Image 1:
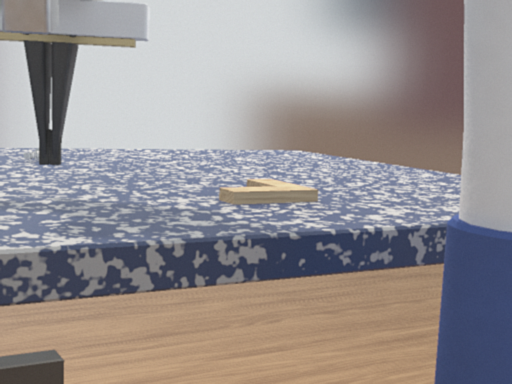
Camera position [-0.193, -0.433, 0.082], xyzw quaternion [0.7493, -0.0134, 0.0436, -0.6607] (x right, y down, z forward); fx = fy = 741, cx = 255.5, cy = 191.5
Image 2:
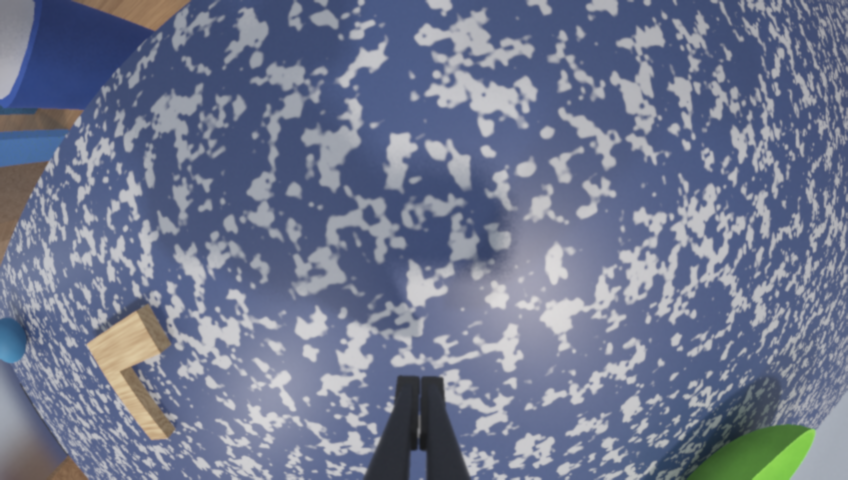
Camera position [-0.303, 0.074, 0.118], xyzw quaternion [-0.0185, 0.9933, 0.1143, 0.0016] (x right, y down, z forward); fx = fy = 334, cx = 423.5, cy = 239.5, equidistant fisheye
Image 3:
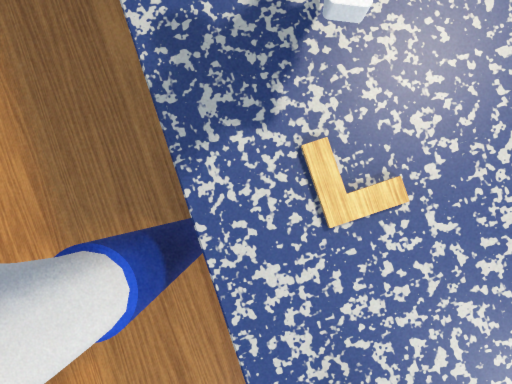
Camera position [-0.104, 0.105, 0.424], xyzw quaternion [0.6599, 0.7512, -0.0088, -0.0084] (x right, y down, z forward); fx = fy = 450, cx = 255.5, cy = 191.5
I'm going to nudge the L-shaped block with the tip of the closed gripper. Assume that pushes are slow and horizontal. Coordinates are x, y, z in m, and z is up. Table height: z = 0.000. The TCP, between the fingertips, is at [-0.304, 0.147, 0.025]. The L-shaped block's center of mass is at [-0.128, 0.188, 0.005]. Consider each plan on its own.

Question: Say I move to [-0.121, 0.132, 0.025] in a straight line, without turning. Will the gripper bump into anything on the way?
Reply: No

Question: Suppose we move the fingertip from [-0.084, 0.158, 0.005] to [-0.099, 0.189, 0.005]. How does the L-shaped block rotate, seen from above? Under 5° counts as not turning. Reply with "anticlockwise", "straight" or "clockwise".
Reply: anticlockwise

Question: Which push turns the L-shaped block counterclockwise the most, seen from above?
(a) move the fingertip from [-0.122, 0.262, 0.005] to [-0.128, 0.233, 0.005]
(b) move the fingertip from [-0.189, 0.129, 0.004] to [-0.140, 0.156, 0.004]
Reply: (b)

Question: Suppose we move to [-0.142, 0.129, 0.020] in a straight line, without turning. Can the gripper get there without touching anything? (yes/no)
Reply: yes

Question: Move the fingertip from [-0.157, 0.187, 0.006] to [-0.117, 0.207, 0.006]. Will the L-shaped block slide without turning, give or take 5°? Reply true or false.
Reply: false

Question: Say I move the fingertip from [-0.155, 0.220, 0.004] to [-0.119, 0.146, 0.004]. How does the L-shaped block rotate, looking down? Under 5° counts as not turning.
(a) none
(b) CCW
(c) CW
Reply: b
